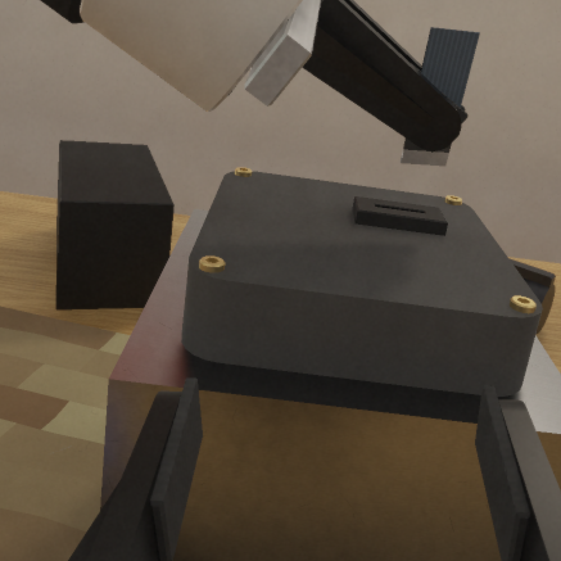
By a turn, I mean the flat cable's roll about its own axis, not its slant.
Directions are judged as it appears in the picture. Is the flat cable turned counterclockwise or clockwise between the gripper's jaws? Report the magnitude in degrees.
Counterclockwise, 12°

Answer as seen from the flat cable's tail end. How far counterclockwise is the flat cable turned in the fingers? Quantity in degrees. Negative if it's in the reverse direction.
12

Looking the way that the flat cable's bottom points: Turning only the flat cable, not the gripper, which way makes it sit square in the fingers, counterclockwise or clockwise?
Clockwise
